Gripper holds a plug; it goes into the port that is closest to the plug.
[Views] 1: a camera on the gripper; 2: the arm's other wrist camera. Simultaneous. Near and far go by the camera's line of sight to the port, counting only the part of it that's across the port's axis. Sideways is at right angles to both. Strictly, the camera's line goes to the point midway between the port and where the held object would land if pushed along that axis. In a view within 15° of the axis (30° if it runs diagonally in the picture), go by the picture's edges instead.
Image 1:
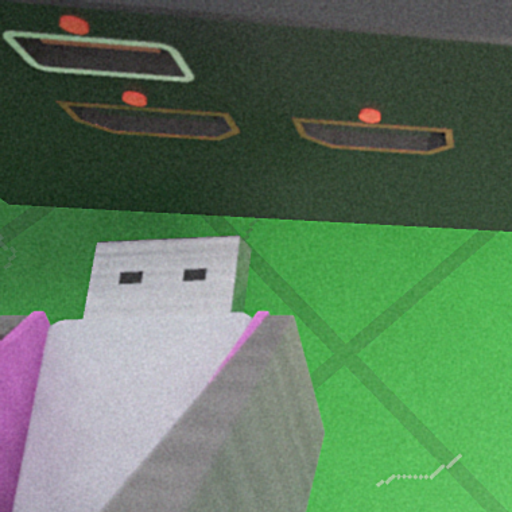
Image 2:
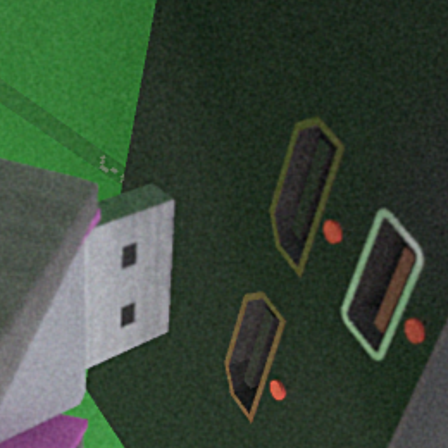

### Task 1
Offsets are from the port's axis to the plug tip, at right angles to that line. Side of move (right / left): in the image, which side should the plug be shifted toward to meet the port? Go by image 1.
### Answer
Left
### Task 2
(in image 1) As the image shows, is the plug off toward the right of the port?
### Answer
Yes
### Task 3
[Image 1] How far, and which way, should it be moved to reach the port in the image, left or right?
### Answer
3.4 mm left
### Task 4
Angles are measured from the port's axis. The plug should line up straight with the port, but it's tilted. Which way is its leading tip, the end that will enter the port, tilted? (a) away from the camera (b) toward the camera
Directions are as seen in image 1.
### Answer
a
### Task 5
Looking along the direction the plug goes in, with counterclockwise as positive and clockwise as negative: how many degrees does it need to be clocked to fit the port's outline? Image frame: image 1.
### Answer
-9°
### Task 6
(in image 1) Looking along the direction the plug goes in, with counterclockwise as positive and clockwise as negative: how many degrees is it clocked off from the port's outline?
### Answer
9°
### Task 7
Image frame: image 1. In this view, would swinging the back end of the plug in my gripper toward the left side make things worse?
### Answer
Yes
